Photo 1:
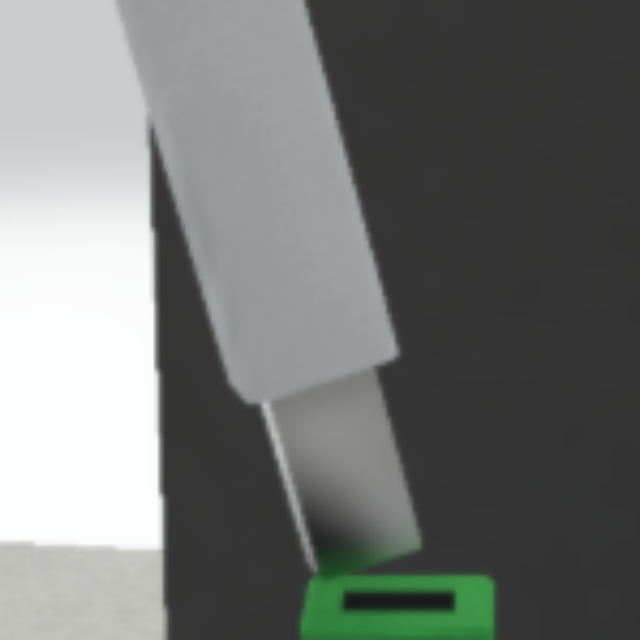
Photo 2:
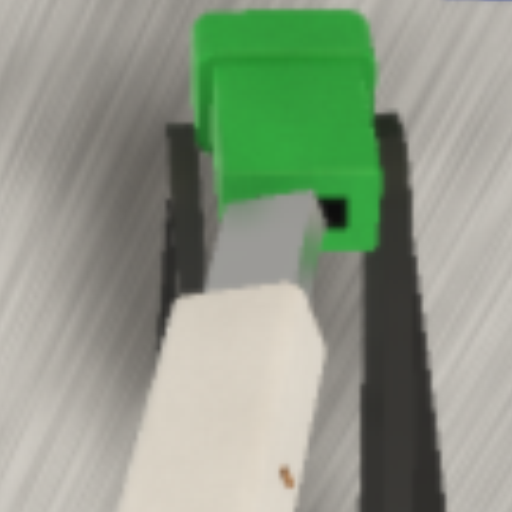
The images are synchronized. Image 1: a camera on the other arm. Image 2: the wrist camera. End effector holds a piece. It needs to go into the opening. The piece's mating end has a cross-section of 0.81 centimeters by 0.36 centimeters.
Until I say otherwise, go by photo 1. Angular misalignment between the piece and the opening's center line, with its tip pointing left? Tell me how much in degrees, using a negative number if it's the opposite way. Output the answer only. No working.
-13
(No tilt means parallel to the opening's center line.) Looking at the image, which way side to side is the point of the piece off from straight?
Right
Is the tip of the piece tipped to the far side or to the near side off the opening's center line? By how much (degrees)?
0°
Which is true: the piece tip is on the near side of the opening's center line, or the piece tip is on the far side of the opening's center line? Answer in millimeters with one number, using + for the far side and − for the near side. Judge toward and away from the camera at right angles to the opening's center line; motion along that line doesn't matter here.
2.5
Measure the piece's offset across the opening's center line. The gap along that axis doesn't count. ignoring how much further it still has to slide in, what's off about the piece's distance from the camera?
it's too far
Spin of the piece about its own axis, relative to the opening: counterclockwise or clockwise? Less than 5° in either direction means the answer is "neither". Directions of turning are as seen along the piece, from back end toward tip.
counterclockwise
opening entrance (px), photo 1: [398, 601]
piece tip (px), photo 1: [365, 558]
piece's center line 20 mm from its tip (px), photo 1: [296, 312]
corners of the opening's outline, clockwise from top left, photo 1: [344, 589], [455, 589], [454, 612], [340, 612]
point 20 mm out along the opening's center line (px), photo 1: [392, 346]
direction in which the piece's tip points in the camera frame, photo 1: [0.25, 0.83, 0.50]
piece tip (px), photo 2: [276, 211]
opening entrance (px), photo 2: [301, 214]
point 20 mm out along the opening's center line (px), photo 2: [322, 366]
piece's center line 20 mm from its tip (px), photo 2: [241, 364]
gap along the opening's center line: 2.5 mm
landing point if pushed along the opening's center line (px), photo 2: [274, 193]
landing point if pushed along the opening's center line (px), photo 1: [366, 587]
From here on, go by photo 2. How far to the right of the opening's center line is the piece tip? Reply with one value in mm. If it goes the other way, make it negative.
-2.2
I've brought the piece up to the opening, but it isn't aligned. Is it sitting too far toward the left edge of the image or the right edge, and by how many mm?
The left edge, 2.2 mm
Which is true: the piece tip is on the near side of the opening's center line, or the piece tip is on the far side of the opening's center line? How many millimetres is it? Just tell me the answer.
near side, 2.7 mm
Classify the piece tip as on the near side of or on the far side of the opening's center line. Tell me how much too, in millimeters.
near side, 2.7 mm
